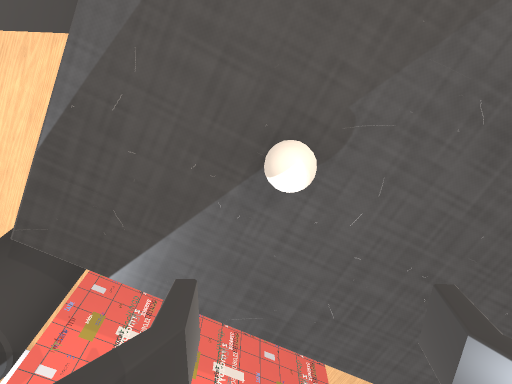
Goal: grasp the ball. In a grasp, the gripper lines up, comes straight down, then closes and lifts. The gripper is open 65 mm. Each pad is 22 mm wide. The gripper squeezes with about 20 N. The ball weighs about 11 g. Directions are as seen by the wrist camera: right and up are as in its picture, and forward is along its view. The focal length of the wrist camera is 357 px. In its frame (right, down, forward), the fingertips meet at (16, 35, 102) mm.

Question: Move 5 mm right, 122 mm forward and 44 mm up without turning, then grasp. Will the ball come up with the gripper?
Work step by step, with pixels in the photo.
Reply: Open fingertips: (237, 176) and (340, 178)
Their height above the table: 18 mm
Way in: clear.
The fingers overlap it by 14 mm from their tips.
Width at the pads: 31 mm
Once gripped, the pads press on it about 10° from head-on.
Weight: about 11 g
Center of mass: (290, 166), 6 mm horizontally from the middle of where it's gripped
The pads can hold that.
Answer: Yes.

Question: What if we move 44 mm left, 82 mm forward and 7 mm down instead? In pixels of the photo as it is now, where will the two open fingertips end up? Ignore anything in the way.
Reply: (138, 271) and (264, 273)

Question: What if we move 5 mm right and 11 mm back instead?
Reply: (210, 324) and (463, 329)

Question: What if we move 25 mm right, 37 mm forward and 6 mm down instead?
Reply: (278, 295) and (444, 299)

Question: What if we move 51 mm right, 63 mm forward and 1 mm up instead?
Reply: (329, 262) and (469, 265)

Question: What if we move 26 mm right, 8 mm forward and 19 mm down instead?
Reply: (287, 364) and (498, 368)

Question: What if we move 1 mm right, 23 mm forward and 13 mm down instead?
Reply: (211, 326) and (395, 329)

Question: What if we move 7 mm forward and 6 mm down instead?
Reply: (202, 322) and (415, 326)
